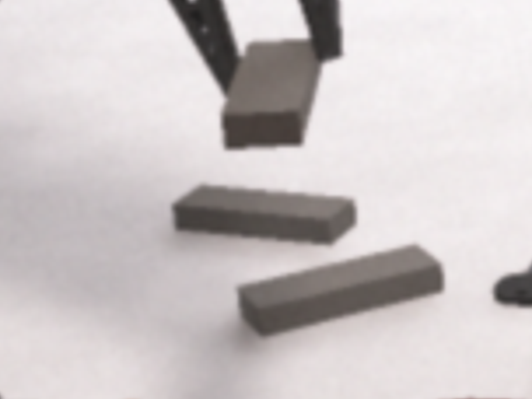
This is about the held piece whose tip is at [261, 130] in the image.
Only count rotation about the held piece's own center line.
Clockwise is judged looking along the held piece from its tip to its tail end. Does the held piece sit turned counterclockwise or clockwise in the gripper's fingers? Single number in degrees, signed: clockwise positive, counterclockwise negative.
20
